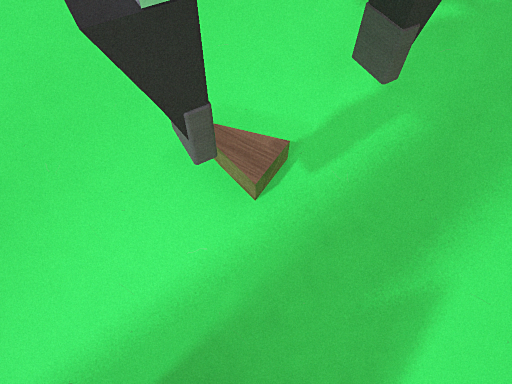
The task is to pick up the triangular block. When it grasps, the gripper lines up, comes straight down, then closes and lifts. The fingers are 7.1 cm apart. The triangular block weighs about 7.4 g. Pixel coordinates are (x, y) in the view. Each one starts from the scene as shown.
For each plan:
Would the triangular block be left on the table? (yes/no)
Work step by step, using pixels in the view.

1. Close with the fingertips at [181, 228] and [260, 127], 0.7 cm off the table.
Way in: clear.
The fingers overlap it by 0.8 cm from their tips.
Width at the pads: 2.6 cm
Once gripped, the pads press on it about 15° from head-on.
Weight: about 7.4 g
Center of mass: [243, 155], 0.2 cm horizontally from the middle of where it's gripped
The pads can hold that.
Answer: no

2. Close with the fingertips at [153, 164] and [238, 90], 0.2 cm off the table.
Way in: clear.
The fingers overlap it by 1.2 cm from their tips.
Width at the pads: 0.4 cm
Once gripped, the pads press on it about 15° from head-on.
Weight: about 7.4 g
Center of mass: [243, 155], 3.1 cm horizontally from the middle of where it's gripped
The pads can hold that.
Answer: no

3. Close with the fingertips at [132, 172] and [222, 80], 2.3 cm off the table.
Way in: clear.
Between the pads: nothing. They close 0.8 cm short of it.
Answer: yes

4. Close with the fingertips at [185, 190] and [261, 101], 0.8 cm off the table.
Way in: clear.
The fingers overlap it by 0.6 cm from their tips.
Width at the pads: 1.9 cm
Once gripped, the pads press on it about 15° from head-on.
Weight: about 7.4 g
Center of mass: [243, 155], 1.1 cm horizontally from the middle of where it's gripped
The pads can hold that.
Answer: no

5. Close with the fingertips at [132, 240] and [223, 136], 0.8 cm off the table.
Way in: a finger hits the triangular block at [239, 134].
Answer: yes
